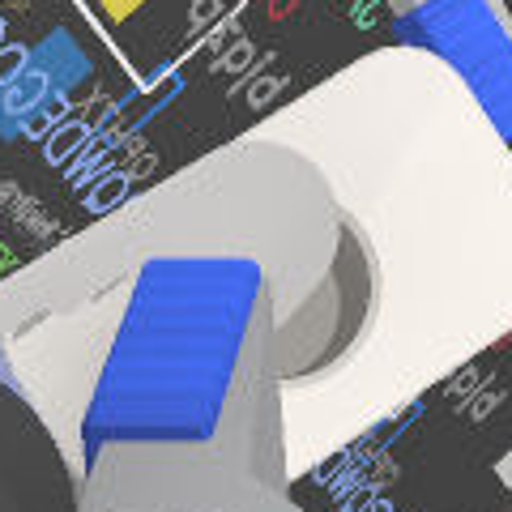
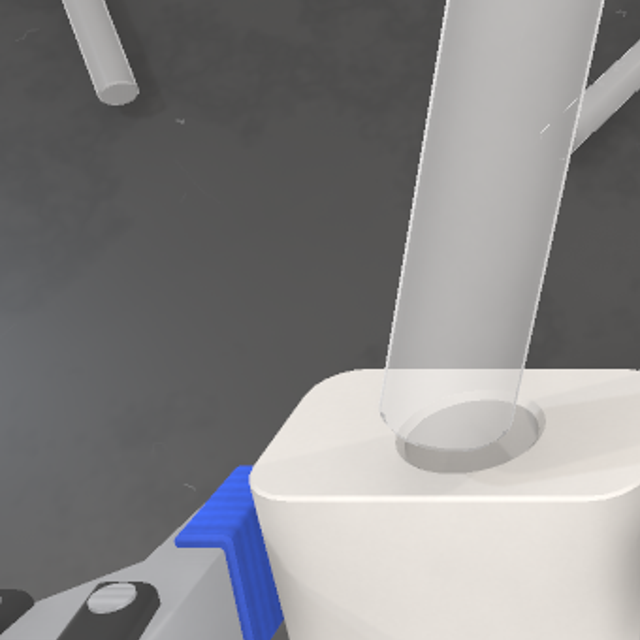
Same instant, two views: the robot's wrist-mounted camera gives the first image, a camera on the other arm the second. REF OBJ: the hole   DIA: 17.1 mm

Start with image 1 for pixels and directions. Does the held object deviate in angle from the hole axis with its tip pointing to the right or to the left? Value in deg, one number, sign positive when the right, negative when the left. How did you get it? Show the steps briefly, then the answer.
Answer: Tip at [256, 224]
50 mm back along its center line: [137, 324]
If it were straight, that would be at [274, 182]
The difference has a component of 130.3 px to the left
At about 13.81 px/mm, that's 130.3 / 13.81 = 9.4 mm
Its back end leans asin(9.4 / 50) = 11° that way, so its tip points to the right
So: +11

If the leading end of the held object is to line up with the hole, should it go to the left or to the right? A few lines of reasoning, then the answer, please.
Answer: Tip at [256, 224], hole at [281, 287]
Gap along the axis ≈ 5.9 mm
Pushed straight in, it lands at [254, 228]
Its miss has a component of 29.1 px to the left
Scale that way ≈ 10.63 px/mm
Offset = 29.1 / 10.63 = 2.7 mm
So: Right

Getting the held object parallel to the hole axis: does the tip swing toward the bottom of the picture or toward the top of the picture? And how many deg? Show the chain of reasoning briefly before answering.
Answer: Tip at [256, 224]
50 mm back along its center line: [137, 324]
If it were straight, that would be at [274, 182]
The difference has a component of 142.5 px toward the bottom of the picture
At about 13.79 px/mm, that's 142.5 / 13.79 = 10.3 mm
Its back end leans asin(10.3 / 50) = 12° that way, so its tip points toward the top of the picture
So: Down, 12 degrees

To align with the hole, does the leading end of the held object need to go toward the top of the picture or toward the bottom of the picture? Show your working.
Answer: Tip at [256, 224], hole at [281, 287]
Gap along the axis ≈ 5.9 mm
Pushed straight in, it lands at [254, 228]
Its miss has a component of 59.2 px toward the top of the picture
Scale that way ≈ 10.67 px/mm
Offset = 59.2 / 10.67 = 5.5 mm
So: Down
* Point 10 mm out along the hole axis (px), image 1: [285, 283]
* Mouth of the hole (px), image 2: [471, 429]
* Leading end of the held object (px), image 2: [445, 418]
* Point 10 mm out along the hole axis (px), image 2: [462, 363]
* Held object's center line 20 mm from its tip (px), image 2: [473, 275]
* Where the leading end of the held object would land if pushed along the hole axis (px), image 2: [452, 457]

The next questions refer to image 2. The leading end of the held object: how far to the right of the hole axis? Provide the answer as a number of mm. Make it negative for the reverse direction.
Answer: -2.9
